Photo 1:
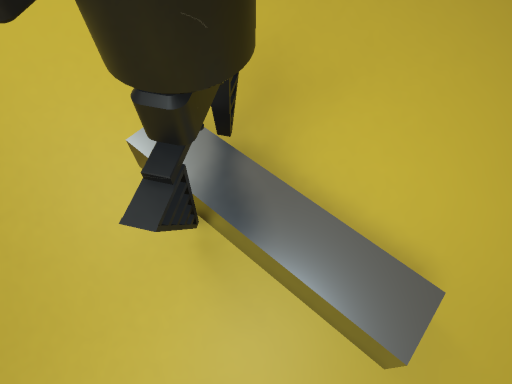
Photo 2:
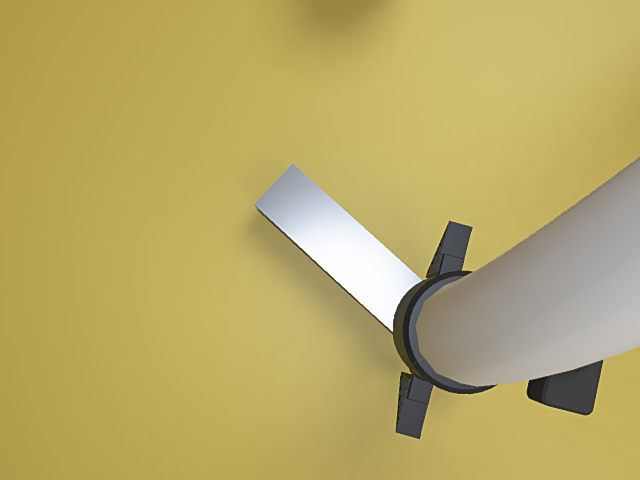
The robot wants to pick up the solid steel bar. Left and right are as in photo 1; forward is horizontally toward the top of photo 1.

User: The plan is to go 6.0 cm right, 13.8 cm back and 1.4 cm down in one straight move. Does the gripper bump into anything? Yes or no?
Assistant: Yes
